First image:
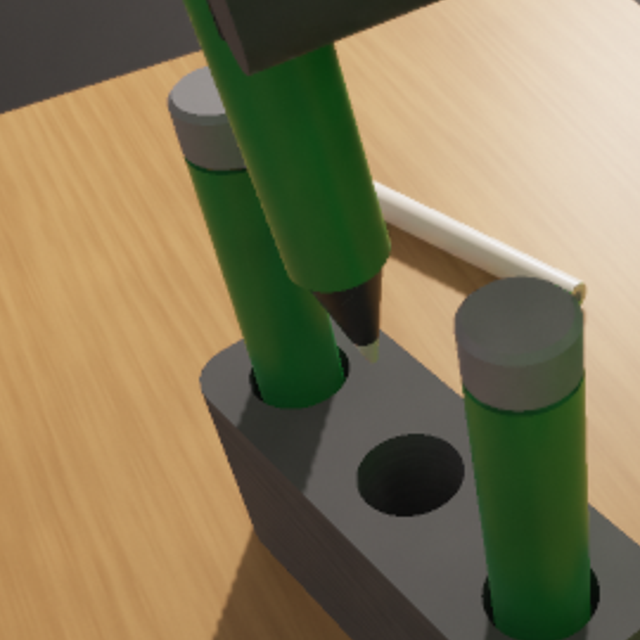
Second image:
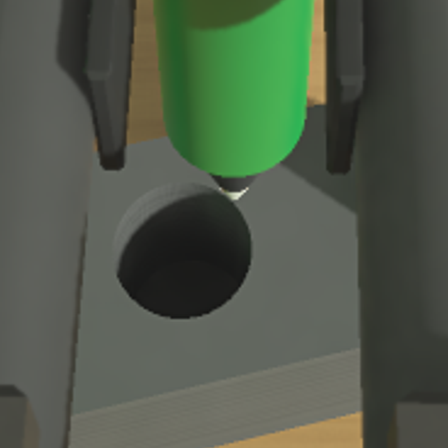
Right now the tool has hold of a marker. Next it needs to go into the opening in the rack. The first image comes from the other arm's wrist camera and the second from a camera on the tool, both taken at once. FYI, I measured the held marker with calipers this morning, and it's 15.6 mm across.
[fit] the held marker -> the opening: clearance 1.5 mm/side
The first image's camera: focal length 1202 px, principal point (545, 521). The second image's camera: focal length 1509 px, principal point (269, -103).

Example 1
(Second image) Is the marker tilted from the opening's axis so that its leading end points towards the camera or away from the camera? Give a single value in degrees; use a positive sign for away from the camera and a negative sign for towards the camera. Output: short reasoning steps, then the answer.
If it were straight, the marker would be seen about 19° from end-on
It's seen about 24° from end-on
Its top leans 24 - 19 = 5° away from the camera, so its leading end points towards the camera
Final answer: -5

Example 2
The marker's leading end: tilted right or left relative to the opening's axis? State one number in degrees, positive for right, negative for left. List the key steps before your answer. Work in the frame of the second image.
Leading end at (234, 193)
30 mm back along its center line: (234, 77)
If it were straight, that would be at (233, 97)
The difference has a component of 1.6 px right
At about 9.52 px/mm, that's 1.6 / 9.52 = 0.2 mm
Its top leans asin(0.2 / 30) = 0° that way
Final answer: 0
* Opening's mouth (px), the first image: (410, 474)
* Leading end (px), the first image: (372, 359)
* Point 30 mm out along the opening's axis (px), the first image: (384, 345)
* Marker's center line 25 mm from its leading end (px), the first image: (333, 239)
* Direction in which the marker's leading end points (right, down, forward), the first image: [0.11, 0.58, 0.80]
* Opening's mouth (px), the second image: (182, 249)
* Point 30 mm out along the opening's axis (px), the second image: (174, 171)
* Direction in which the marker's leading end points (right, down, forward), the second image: [-0.02, 0.57, 0.82]
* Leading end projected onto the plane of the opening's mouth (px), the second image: (234, 246)
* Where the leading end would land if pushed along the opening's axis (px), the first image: (392, 448)
